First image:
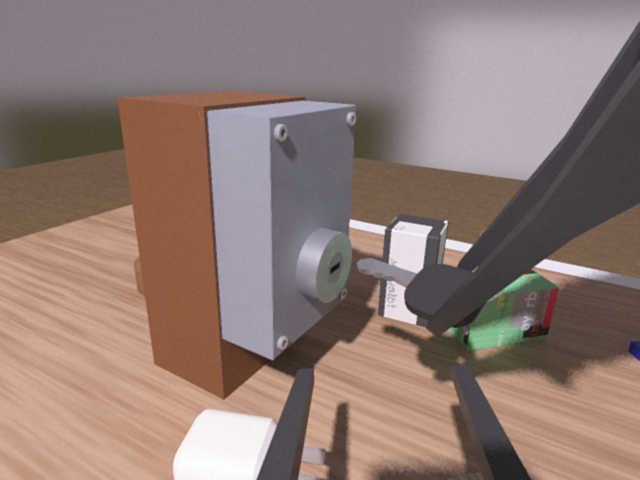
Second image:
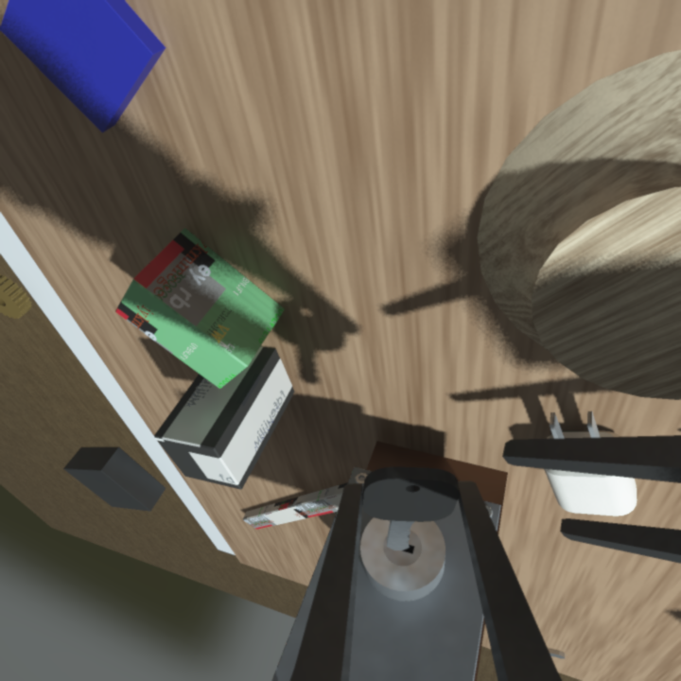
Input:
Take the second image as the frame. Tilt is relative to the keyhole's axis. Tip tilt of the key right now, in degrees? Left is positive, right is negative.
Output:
+7.0°
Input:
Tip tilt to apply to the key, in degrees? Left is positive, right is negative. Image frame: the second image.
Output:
-7.0°
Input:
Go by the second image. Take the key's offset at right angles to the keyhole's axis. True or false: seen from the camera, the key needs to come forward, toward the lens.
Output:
False
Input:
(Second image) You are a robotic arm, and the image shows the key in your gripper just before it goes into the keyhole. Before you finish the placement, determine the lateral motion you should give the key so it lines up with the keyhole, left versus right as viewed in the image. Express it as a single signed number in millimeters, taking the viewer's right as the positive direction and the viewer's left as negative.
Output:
+1.7 mm
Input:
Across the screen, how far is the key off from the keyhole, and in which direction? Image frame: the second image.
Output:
1.7 mm to the left
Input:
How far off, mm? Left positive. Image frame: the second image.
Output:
1.7 mm
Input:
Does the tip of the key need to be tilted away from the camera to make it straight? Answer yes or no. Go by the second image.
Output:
no
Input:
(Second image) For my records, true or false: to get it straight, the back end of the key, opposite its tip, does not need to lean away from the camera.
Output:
False
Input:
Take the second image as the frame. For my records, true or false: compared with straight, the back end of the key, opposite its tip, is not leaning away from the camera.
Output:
True
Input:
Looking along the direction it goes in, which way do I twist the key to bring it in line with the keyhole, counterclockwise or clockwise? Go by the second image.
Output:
Twist it 17.9° clockwise.
